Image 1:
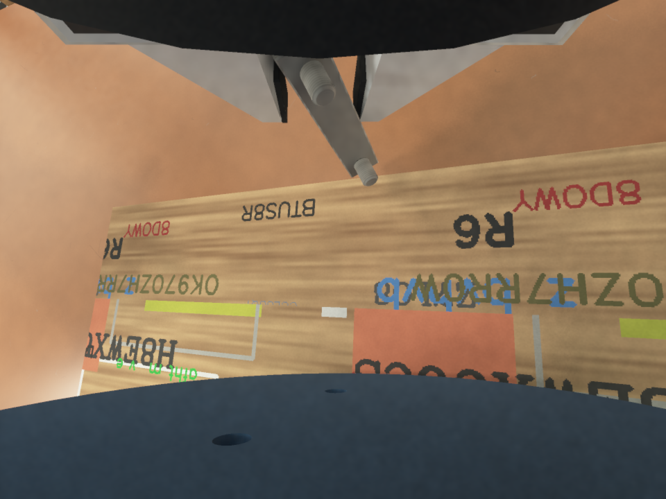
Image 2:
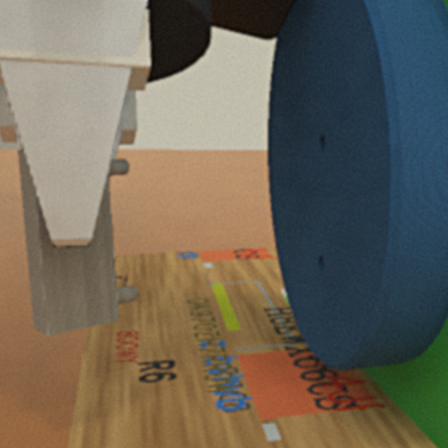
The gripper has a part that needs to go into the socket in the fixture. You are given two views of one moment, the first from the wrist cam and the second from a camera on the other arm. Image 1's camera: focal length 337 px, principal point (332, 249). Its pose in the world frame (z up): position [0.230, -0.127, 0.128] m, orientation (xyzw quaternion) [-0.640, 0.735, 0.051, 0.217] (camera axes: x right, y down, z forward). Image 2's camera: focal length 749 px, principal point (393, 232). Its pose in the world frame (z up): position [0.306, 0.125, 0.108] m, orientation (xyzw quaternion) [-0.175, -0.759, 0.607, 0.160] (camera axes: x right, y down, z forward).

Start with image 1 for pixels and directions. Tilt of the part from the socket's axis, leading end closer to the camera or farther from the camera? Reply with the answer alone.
closer
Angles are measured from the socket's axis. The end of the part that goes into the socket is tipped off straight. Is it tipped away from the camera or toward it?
toward
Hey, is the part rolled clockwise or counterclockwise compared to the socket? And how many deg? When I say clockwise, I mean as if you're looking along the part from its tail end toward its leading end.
4° counterclockwise
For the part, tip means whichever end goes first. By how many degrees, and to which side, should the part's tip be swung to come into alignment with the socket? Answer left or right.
22 degrees, left
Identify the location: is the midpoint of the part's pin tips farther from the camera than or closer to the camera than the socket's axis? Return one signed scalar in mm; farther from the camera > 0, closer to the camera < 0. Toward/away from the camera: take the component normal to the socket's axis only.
3.1
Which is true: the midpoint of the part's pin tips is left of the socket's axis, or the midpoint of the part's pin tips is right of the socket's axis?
right
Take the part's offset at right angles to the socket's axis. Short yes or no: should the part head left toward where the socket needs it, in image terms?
Yes
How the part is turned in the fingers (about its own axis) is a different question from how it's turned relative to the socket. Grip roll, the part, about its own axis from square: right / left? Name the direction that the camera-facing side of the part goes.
left
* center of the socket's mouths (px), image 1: (297, 408)
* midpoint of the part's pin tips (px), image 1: (353, 149)
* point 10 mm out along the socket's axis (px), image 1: (298, 354)
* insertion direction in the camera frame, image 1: [0.01, 0.97, -0.22]
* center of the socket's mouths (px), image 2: (321, 204)
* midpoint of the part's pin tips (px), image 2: (130, 230)
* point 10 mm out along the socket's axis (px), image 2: (291, 205)
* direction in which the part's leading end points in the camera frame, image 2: [0.69, -0.12, 0.71]
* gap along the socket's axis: 56.9 mm
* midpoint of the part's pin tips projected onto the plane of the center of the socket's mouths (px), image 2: (312, 221)
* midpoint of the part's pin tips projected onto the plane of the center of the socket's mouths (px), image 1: (360, 404)
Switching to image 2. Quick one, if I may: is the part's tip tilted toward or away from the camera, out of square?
Away
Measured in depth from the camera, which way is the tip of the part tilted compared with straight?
Away from the camera
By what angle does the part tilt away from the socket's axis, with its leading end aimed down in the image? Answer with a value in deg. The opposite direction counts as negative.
-4
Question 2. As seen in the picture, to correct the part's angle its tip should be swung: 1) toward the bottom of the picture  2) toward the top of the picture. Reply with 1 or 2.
1
